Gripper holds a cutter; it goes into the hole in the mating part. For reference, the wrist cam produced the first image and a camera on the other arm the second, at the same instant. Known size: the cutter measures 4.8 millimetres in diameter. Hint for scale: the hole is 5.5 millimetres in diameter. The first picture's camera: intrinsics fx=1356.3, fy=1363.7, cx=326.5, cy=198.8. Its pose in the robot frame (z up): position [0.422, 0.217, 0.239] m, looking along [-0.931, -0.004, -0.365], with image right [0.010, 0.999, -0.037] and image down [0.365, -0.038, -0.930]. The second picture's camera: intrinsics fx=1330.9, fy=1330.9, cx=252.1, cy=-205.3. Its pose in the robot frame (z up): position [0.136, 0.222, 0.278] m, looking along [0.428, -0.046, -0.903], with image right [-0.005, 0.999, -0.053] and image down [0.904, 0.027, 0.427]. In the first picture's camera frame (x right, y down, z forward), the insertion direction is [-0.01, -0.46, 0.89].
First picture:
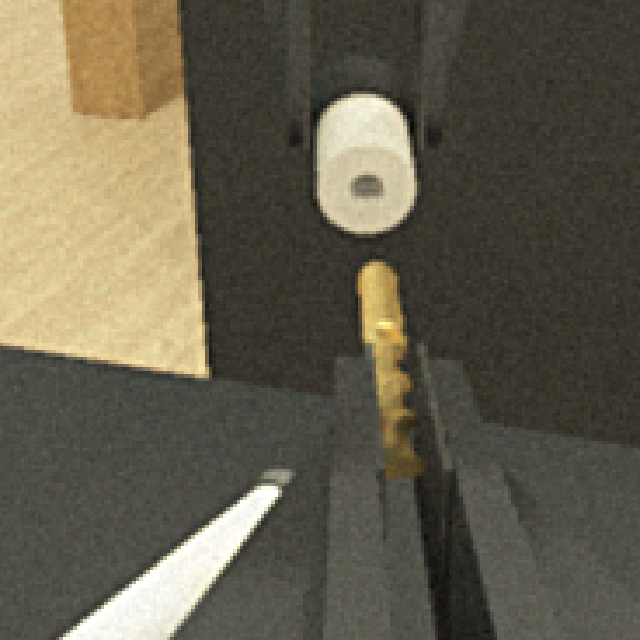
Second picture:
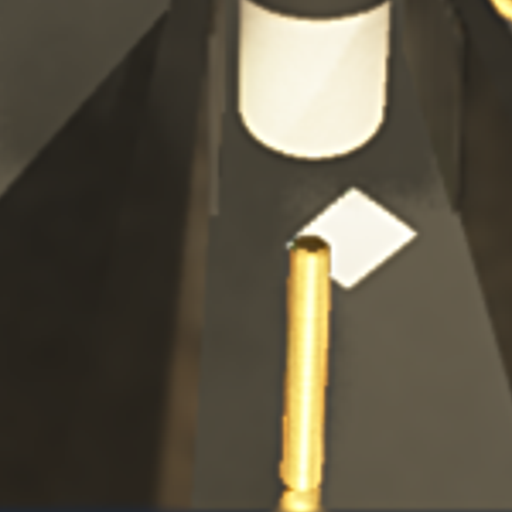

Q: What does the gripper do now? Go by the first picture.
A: Swing the cutter's rear end 18° away from the camera, pivoting on its leading end. Move the cutter 1.7 mm towards the camera. Then guide it straight in.
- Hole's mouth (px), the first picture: (366, 189)
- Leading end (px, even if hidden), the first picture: (376, 278)
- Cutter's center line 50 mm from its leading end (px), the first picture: (390, 388)
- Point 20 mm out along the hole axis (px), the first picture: (372, 254)
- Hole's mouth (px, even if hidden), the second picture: (311, 102)
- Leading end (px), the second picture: (311, 242)
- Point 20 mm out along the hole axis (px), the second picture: (307, 230)
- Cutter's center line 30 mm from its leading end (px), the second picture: (302, 461)
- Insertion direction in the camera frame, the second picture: [0.00, -0.85, -0.52]
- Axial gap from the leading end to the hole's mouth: 24.0 mm
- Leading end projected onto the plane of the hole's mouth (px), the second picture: (315, 92)
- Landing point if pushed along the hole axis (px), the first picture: (369, 199)
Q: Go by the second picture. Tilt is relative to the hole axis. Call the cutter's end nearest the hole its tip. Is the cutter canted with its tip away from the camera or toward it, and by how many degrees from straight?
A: Tip away from the camera, 18°
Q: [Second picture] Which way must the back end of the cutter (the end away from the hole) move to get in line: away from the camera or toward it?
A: Away from the camera
